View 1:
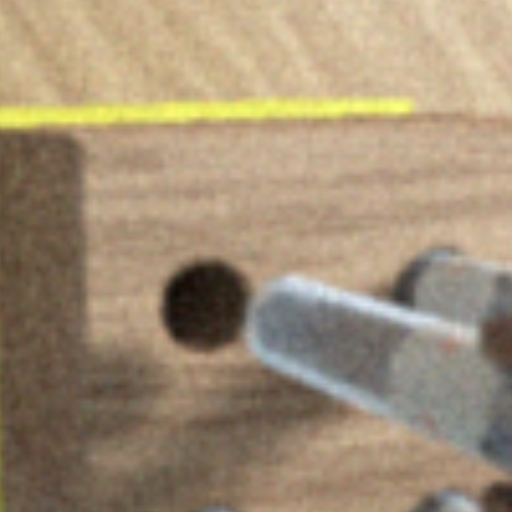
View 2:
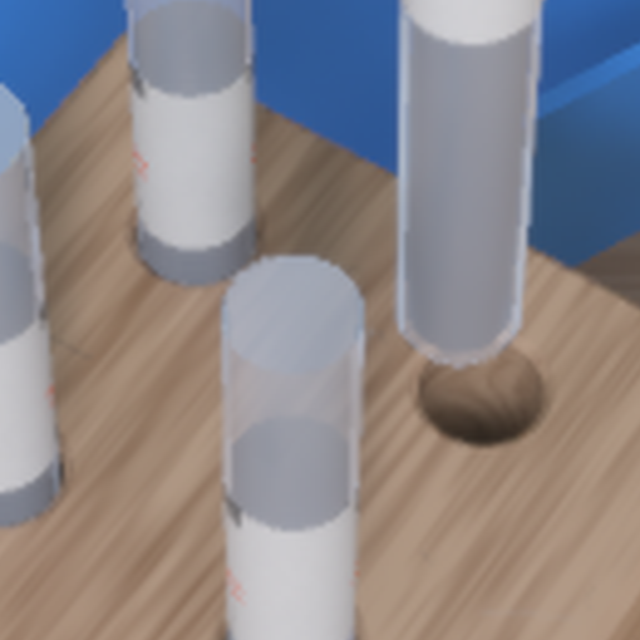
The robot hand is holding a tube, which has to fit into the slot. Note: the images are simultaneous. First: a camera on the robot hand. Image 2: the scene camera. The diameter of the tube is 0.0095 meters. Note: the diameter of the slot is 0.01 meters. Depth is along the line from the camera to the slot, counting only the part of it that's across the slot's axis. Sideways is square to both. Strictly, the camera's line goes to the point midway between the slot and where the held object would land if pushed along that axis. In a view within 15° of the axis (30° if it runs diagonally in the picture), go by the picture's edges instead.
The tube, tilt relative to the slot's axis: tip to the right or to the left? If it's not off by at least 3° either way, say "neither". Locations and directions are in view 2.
neither

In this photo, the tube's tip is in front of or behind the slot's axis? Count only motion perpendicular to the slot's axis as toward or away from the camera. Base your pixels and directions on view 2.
in front

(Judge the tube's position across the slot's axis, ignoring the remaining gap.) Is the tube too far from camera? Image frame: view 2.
No

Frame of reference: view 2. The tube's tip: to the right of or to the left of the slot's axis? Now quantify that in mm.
2.2 mm left

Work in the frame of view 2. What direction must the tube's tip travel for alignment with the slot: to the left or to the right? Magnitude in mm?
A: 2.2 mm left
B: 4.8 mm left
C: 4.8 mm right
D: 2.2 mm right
D

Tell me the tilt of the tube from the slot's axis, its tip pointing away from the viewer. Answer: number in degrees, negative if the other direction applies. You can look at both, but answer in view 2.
+1
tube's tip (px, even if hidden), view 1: (286, 322)
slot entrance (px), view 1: (205, 308)
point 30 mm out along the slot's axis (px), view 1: (288, 341)
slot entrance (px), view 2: (481, 385)
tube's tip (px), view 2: (458, 318)
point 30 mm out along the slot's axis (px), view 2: (500, 162)
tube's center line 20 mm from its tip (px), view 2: (464, 163)
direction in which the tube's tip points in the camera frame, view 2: [0.06, 0.57, 0.82]
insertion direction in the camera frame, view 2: [0.04, 0.58, 0.81]
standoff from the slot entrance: 15.2 mm
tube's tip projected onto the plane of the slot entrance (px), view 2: (450, 425)
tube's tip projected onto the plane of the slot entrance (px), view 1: (244, 307)
